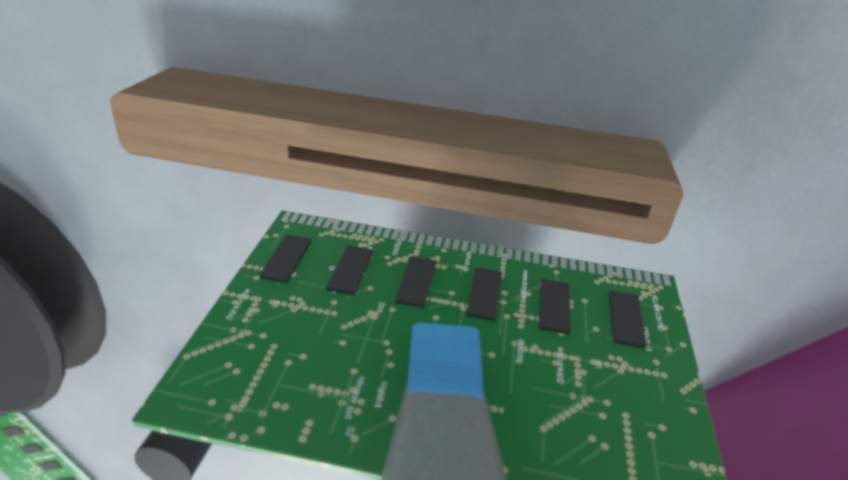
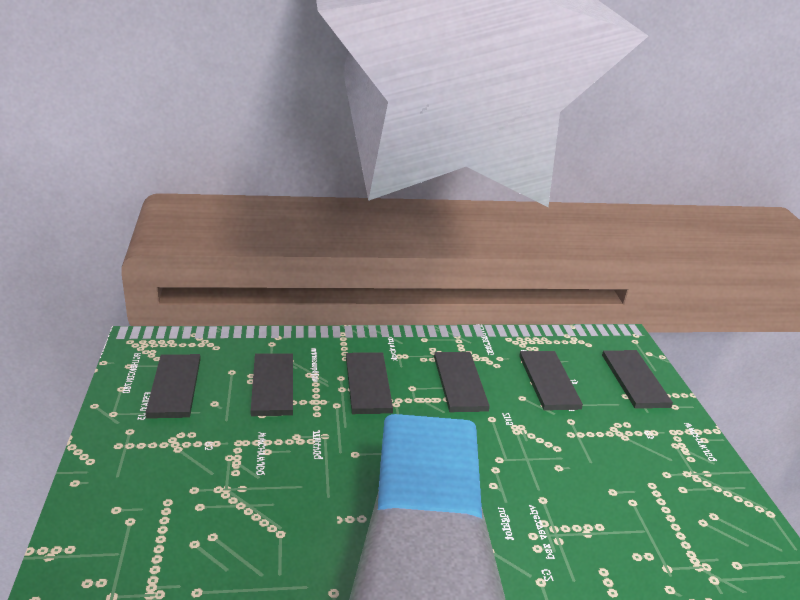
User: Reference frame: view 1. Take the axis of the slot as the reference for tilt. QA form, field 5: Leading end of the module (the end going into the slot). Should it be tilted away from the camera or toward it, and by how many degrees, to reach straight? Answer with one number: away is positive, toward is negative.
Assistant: 4°
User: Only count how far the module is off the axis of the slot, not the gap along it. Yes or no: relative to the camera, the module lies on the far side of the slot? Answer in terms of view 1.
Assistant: Yes
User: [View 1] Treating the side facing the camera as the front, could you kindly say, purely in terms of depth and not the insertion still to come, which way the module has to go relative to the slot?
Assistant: Toward the front
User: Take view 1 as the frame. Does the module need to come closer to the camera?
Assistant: Yes.
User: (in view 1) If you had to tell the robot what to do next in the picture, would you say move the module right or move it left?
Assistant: I'd say move it left.
